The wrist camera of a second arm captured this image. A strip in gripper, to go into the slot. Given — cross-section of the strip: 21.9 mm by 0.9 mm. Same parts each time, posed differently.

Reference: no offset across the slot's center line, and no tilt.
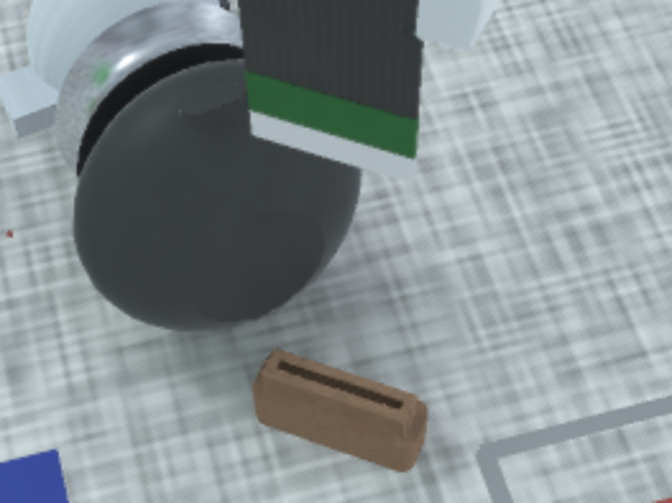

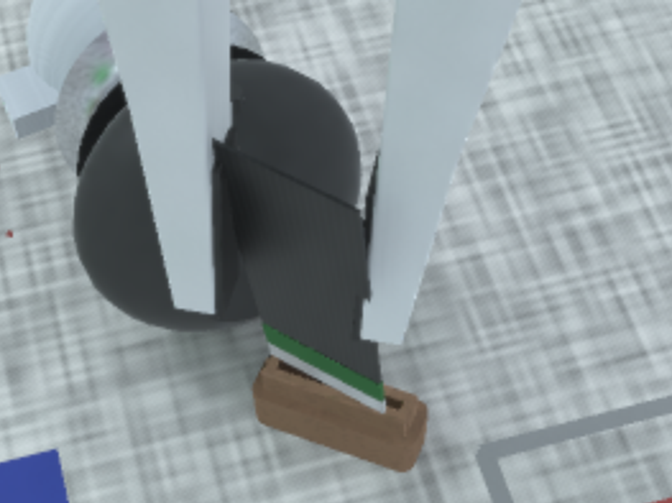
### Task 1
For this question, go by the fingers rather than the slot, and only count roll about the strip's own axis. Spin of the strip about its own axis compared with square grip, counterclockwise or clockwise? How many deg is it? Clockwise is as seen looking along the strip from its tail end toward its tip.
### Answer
clockwise, 22°
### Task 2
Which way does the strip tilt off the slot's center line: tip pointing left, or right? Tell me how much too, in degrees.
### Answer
right, 5°
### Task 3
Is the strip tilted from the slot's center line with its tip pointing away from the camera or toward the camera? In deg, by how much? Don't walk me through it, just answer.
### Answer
away, 5°
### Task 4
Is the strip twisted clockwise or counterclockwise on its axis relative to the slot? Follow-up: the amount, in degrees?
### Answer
clockwise, 11°
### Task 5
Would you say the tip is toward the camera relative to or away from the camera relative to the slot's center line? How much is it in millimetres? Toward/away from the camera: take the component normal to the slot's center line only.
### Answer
toward, 4.1 mm
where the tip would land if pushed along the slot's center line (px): [329, 404]

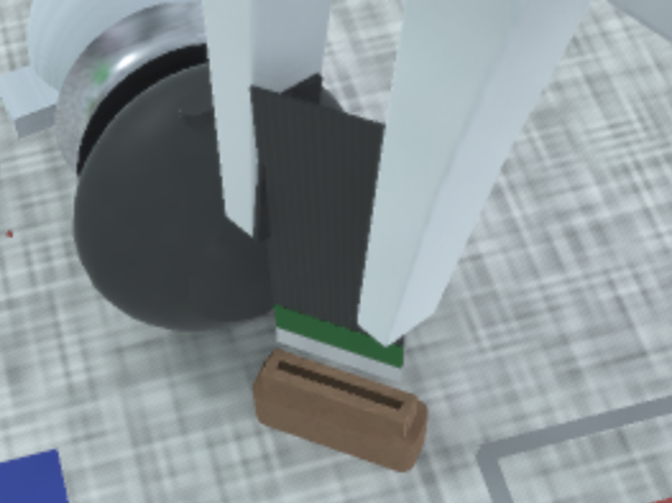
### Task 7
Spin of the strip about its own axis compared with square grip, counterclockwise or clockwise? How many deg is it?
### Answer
counterclockwise, 23°
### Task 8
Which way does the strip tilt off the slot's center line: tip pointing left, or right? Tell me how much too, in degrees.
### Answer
0°
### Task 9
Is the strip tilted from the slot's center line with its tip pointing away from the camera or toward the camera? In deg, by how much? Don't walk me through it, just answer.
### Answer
0°
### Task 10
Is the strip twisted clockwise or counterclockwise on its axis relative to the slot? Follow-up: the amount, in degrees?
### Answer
0°
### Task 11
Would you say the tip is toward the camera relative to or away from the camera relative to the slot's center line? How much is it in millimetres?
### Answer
away, 0.4 mm
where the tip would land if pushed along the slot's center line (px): [340, 381]

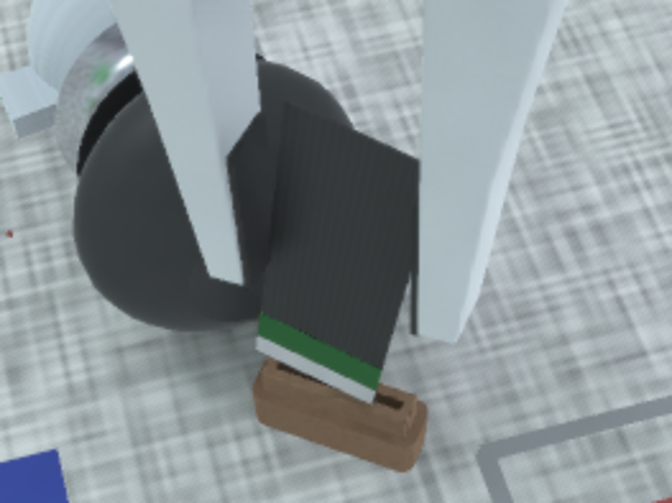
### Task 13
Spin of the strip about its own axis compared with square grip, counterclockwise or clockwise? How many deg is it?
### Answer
clockwise, 2°
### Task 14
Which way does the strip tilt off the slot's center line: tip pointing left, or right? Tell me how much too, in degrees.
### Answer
left, 9°
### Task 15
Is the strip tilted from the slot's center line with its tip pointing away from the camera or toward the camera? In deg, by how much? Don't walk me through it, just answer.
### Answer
toward, 1°
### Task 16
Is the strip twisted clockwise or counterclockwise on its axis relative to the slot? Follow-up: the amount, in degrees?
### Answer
clockwise, 3°
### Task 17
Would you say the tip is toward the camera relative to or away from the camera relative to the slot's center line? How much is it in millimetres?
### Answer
away, 0.8 mm
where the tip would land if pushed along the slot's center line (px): [315, 380]

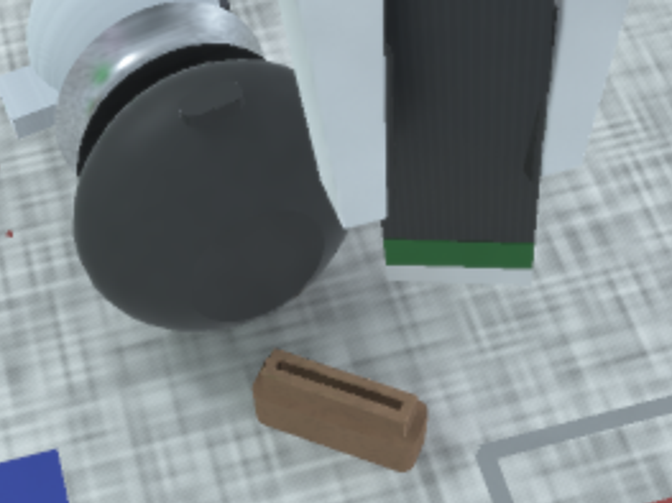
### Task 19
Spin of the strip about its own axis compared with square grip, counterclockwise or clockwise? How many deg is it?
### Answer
clockwise, 25°
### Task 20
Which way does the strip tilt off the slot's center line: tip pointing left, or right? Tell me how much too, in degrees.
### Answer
right, 6°
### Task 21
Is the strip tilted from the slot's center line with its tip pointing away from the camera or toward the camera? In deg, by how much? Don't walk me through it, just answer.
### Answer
away, 3°
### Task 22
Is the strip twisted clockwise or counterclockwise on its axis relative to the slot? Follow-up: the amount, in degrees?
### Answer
counterclockwise, 15°
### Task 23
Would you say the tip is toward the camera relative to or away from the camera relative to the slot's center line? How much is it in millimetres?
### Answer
away, 5.0 mm
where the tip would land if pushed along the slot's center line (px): [447, 364]

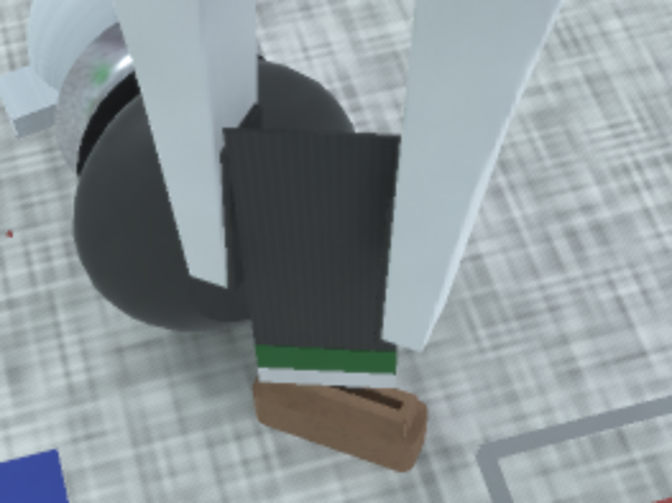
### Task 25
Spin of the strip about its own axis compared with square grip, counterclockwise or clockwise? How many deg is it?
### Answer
counterclockwise, 18°
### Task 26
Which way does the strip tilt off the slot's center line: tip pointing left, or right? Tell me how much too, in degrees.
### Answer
0°
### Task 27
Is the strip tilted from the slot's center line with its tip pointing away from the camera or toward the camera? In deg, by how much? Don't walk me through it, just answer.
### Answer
0°
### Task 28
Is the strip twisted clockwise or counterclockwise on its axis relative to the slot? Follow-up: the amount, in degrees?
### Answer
counterclockwise, 18°
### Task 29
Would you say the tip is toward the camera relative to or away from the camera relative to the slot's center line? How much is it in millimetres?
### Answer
toward, 5.8 mm
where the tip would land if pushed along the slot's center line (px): [329, 413]
